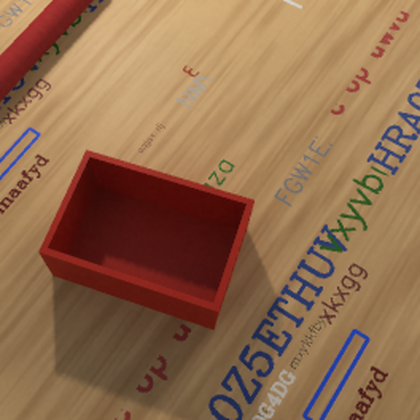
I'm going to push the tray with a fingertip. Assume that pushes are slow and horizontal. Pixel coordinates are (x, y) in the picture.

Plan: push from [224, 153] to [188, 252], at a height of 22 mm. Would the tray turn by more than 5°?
Yes.
